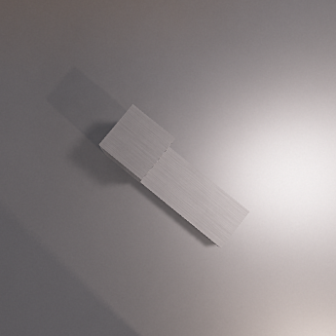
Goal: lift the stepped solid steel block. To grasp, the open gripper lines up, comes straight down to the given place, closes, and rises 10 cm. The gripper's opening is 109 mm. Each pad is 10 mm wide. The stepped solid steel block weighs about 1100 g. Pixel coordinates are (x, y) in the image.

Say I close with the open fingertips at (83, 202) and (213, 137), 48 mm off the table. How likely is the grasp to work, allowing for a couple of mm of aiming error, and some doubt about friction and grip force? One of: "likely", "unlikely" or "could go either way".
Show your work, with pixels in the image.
Way in: clear.
The fingers overlap it by 4 mm from their tips.
They meet a corner or a slope.
That's too steep for friction to hold.
Answer: unlikely
